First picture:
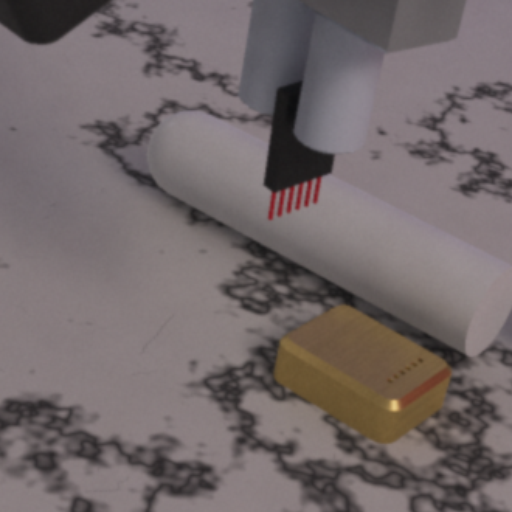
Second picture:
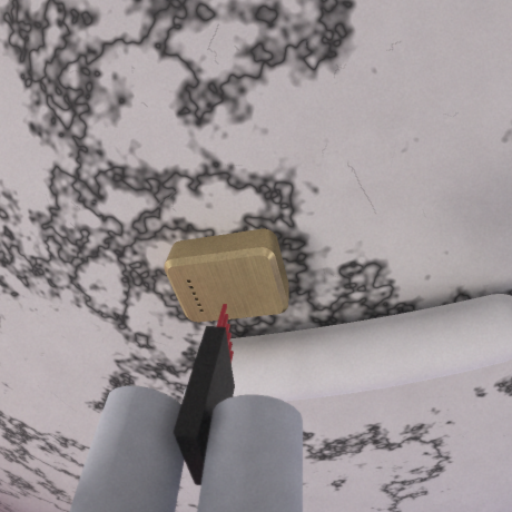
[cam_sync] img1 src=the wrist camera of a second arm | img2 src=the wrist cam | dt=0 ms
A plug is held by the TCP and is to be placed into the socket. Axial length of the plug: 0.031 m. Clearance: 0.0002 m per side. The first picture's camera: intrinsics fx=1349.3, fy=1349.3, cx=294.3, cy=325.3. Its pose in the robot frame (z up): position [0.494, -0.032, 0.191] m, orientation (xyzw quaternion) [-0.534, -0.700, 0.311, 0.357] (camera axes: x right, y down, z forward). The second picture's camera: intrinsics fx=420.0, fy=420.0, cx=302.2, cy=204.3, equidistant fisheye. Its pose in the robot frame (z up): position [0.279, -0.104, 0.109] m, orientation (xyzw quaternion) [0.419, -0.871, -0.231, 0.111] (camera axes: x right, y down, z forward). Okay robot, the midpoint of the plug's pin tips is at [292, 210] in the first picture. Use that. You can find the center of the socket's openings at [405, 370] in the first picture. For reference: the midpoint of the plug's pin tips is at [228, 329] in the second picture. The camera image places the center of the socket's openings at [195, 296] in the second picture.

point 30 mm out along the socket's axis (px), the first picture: [434, 262]
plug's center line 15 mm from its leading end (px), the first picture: [302, 150]
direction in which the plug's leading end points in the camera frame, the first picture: [-0.13, 0.78, 0.61]
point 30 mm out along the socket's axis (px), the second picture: [174, 370]
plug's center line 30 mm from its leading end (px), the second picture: [196, 458]
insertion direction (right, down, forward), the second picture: [0.00, -0.50, 0.87]
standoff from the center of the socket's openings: 39.7 mm
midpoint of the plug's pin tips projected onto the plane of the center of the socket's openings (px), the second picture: [248, 224]
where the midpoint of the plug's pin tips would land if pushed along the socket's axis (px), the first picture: [264, 359]
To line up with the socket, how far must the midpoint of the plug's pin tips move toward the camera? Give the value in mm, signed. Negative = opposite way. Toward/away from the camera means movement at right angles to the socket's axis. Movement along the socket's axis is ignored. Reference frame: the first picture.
-8.8
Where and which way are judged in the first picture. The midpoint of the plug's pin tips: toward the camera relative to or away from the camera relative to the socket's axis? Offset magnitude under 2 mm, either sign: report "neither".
toward
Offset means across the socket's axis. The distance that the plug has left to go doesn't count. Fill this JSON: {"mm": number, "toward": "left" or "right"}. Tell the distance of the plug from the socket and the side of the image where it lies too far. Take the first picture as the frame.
{"mm": 32.6, "toward": "left"}
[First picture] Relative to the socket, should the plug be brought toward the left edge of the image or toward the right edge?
It should be brought toward the right edge.
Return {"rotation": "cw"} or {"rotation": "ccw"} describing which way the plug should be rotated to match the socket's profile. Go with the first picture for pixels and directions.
{"rotation": "ccw"}
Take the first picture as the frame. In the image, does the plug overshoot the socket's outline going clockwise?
Yes.
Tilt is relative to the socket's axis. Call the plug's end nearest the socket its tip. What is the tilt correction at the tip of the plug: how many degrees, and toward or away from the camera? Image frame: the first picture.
4° toward the camera
